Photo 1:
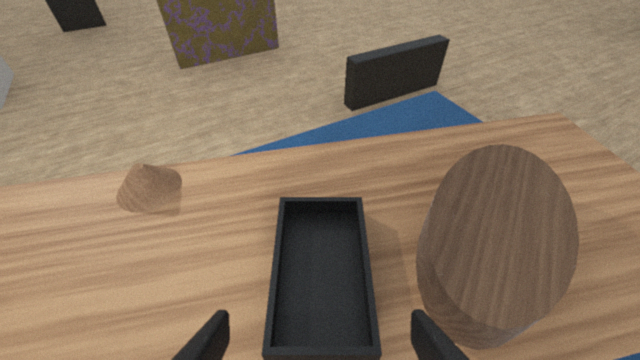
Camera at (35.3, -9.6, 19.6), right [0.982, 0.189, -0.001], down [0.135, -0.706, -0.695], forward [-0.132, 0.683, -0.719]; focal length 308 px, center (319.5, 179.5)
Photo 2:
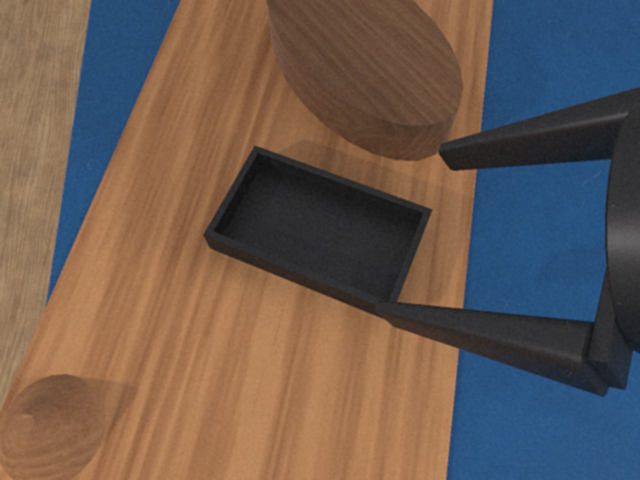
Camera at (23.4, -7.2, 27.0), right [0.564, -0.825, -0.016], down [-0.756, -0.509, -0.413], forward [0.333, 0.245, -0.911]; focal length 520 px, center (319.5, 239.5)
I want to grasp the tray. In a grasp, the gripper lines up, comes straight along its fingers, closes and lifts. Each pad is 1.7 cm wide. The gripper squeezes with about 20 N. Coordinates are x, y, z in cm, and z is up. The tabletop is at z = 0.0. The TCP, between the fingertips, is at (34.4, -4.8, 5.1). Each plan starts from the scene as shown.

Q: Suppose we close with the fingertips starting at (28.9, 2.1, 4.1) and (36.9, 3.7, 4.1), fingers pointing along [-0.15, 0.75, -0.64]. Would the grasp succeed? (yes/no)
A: no

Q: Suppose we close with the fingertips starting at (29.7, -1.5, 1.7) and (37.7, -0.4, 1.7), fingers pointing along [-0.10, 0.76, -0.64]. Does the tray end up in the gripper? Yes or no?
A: Yes

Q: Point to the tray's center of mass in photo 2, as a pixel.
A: (319, 231)

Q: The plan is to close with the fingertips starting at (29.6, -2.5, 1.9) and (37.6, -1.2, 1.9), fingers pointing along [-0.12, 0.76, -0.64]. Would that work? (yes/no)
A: yes

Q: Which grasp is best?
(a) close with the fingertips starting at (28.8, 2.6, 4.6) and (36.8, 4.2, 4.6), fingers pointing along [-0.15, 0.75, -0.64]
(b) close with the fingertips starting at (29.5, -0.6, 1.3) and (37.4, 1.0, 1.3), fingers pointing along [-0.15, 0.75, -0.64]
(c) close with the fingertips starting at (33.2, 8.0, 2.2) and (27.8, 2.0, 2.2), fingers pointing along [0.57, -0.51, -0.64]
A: (b)

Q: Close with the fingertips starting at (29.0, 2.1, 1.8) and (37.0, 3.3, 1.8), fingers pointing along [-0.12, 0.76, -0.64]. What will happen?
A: It's held firmly, and lifts cleanly.
